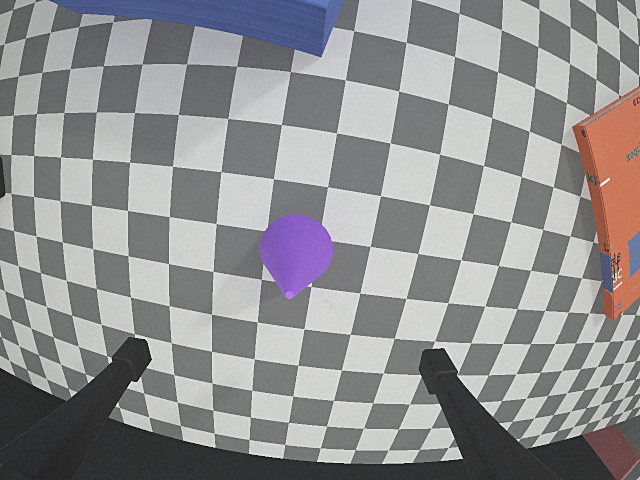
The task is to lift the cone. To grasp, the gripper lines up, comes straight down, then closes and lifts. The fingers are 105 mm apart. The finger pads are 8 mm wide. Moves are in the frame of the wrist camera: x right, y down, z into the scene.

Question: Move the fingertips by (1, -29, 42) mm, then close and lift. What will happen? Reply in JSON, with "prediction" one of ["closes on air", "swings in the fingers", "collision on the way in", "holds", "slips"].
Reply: {"prediction": "holds"}

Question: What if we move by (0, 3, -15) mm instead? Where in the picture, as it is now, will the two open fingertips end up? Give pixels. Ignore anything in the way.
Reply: (132, 368) and (431, 381)

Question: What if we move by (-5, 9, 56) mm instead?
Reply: (191, 333) and (380, 340)
